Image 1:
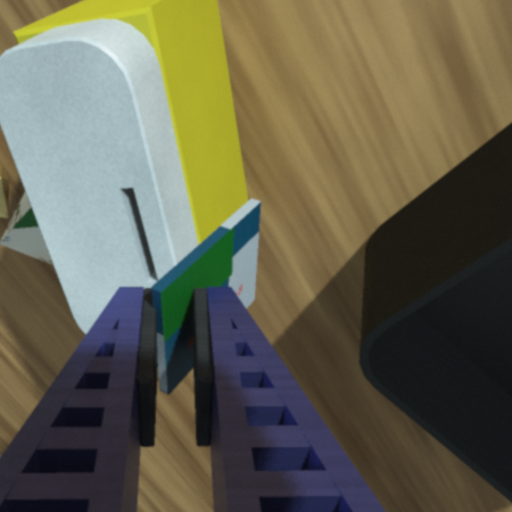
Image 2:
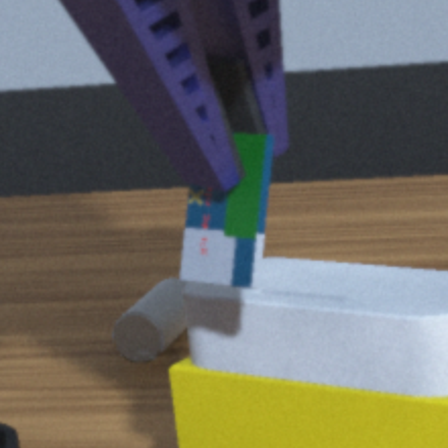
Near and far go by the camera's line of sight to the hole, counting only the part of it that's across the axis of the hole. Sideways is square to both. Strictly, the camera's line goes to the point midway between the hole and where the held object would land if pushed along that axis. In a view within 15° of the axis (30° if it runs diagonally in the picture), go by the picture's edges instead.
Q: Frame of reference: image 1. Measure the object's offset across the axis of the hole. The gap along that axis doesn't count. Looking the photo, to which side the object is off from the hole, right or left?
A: Right

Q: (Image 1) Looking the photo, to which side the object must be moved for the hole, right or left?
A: Left

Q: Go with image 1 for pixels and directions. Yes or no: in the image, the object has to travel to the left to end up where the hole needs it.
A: Yes

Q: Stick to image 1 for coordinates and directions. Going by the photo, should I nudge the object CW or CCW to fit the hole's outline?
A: Nudge it 12° CCW.

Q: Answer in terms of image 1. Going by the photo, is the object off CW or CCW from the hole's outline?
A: It's off 12° CW.

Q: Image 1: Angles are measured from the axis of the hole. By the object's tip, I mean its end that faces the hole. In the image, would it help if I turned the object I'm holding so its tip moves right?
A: No

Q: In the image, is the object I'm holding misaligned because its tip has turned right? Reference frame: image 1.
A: Yes

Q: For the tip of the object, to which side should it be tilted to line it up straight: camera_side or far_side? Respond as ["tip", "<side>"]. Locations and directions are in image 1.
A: ["tip", "far_side"]

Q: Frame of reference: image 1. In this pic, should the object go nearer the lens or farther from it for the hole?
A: Farther

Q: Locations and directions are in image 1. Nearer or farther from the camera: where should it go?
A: farther
